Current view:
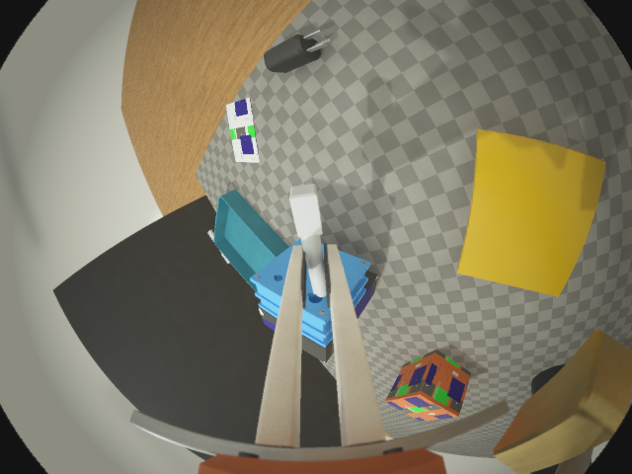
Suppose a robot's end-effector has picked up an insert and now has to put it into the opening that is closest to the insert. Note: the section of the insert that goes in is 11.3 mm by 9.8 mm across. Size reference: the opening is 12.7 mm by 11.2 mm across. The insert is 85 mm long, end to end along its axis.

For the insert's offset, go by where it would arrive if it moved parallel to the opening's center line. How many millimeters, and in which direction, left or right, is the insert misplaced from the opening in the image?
5 mm, right
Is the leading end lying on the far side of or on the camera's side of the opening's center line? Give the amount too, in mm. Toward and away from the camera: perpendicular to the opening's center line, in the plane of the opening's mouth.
0 mm
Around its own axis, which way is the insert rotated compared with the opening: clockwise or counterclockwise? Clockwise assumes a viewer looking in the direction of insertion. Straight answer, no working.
counterclockwise
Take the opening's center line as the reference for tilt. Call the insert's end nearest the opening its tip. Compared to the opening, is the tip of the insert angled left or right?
Right.
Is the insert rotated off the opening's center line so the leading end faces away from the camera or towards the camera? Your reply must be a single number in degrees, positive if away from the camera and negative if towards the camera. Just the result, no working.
3.3
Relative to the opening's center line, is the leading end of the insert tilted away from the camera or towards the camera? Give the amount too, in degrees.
away, 3.3°
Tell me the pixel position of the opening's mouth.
x=315, y=297
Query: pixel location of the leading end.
x=322, y=292
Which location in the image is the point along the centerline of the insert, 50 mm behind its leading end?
x=312, y=241
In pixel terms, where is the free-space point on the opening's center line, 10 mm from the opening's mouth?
x=314, y=289
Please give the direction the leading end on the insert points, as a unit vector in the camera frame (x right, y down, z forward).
[0.14, 0.79, 0.60]
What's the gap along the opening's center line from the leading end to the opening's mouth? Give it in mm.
7 mm
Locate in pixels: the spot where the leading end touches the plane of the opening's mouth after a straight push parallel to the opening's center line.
x=322, y=297
